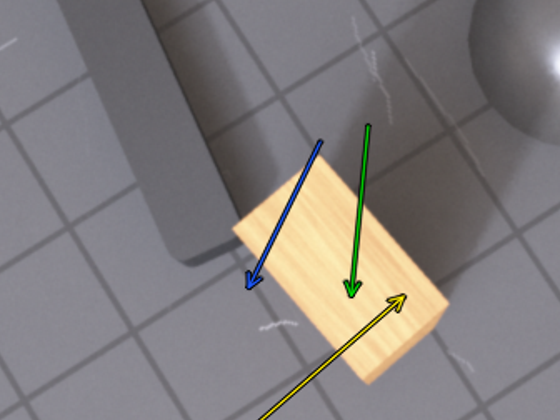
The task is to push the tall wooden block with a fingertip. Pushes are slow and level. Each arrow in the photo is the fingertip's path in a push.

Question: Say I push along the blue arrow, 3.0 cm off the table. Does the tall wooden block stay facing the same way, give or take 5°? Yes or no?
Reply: No
